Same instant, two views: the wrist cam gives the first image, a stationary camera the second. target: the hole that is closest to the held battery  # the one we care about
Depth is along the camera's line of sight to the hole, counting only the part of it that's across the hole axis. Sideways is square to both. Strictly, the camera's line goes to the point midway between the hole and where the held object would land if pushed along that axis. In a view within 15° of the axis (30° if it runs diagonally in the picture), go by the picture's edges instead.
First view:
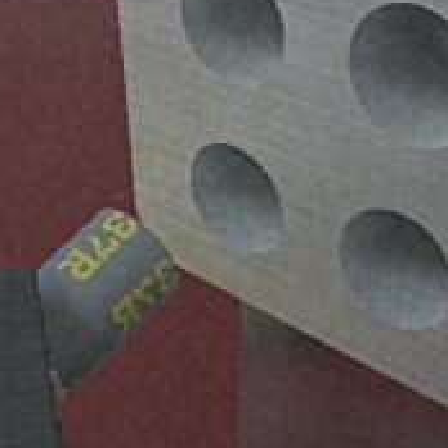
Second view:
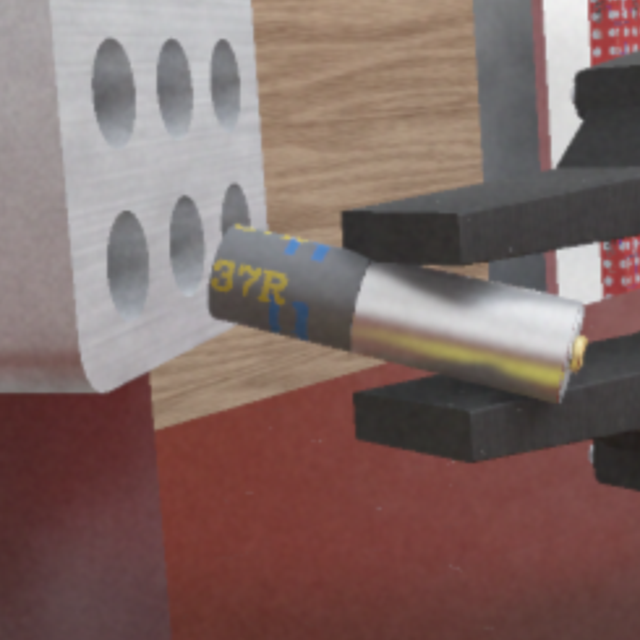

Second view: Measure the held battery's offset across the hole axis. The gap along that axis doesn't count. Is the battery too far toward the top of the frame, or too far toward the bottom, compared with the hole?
Too far toward the bottom
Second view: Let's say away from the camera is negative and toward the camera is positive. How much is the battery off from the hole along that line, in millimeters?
+2.8 mm
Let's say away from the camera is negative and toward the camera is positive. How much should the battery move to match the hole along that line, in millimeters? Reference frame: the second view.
-2.8 mm
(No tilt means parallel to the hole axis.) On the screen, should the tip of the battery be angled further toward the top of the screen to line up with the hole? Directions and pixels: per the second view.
No
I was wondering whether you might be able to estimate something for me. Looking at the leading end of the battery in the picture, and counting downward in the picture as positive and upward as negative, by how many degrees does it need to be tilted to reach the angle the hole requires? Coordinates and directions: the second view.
+14.8°
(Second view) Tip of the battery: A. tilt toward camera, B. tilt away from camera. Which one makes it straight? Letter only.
B
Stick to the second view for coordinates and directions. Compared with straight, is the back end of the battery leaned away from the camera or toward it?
Away from the camera
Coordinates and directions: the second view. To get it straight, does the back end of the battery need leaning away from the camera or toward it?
Toward the camera
